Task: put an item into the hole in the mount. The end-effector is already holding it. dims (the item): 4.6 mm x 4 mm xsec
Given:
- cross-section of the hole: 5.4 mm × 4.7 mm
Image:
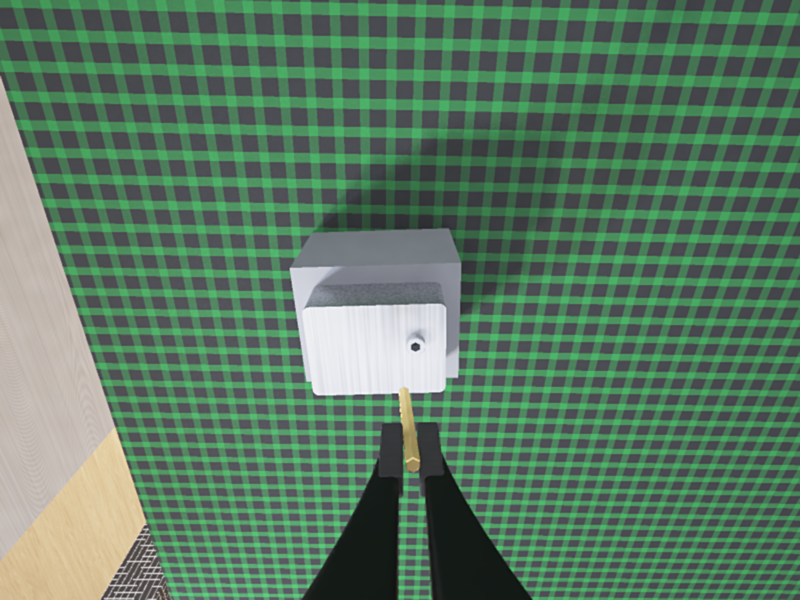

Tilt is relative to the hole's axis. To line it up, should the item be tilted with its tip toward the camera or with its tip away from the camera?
Tilt it 16° with its tip toward the camera.

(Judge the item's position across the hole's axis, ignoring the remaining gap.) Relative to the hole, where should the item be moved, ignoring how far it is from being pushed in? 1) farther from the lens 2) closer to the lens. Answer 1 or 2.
2

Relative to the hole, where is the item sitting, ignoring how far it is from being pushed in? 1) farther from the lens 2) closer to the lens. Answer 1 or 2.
1

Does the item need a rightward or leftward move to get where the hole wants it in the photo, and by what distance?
Rightward, 6 mm

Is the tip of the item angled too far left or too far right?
Too far left

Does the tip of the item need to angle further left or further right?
Further right

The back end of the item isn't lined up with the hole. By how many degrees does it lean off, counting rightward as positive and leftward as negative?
+3°
